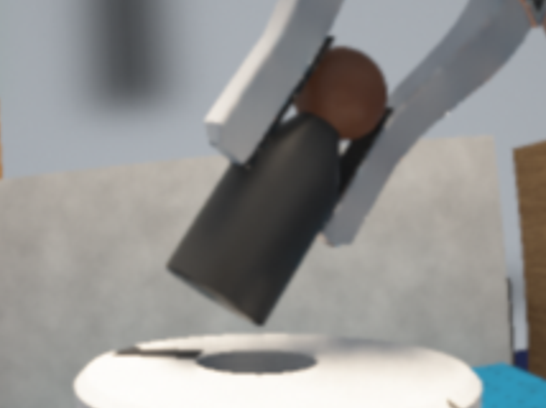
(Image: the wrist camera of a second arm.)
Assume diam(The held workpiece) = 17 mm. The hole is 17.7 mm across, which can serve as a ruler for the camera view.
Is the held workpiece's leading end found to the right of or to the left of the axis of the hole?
left

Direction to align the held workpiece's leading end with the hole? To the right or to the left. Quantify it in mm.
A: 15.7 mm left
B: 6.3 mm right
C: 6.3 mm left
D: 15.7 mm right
B

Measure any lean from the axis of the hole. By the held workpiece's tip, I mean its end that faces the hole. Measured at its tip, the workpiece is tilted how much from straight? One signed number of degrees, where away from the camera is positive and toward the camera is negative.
-11°

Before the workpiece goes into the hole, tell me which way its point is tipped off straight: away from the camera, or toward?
Toward

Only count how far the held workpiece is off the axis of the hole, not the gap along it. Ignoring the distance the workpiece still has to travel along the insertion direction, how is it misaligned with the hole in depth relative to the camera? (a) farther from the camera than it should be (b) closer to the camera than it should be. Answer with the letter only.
a

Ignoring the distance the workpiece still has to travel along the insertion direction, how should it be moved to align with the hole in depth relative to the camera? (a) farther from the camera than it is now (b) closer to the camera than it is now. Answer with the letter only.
b

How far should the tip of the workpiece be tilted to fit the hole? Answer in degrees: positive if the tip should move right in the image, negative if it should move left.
+31°

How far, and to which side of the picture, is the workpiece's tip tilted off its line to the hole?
31° to the left

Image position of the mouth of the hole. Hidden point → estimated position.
(256, 361)

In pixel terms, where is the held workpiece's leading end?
(212, 298)

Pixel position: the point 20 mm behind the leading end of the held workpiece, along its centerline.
(282, 185)

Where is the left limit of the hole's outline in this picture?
(195, 361)

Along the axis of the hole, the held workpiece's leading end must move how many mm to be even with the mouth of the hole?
8.9 mm

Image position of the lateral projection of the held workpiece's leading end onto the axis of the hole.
(256, 300)

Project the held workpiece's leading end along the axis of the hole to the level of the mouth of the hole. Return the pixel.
(213, 357)
